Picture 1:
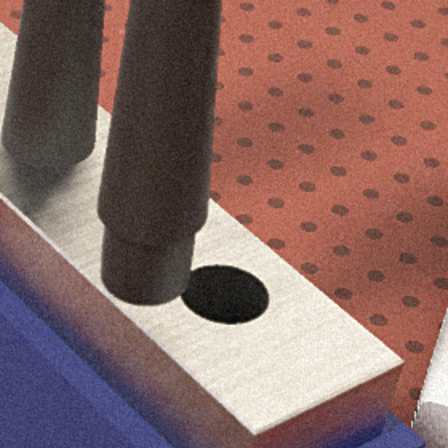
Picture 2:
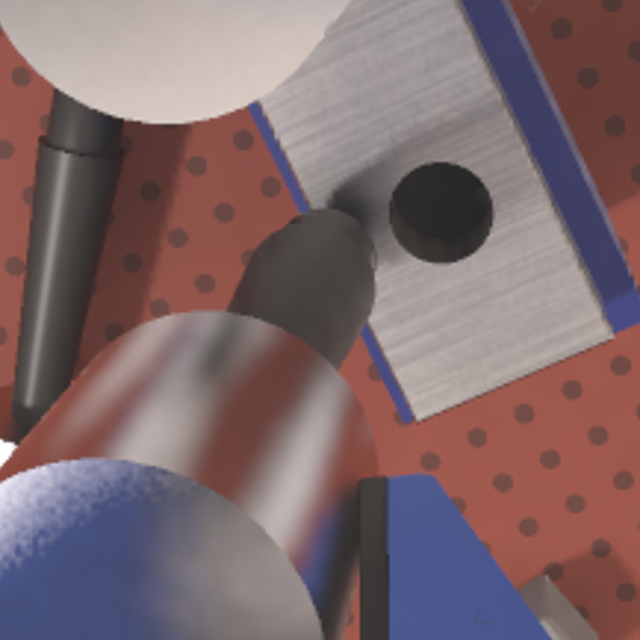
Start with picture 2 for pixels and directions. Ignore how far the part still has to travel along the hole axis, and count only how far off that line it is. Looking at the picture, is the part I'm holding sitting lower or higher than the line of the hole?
lower
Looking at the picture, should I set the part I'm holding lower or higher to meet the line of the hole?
higher
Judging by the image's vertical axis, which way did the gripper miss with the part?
Down
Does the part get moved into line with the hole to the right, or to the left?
right
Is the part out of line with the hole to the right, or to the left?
left
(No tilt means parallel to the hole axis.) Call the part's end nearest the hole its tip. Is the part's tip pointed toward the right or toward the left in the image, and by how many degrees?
Toward the right, 3°
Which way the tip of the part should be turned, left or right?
It should be turned to the left.
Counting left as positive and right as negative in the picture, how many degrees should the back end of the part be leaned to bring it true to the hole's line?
-3°
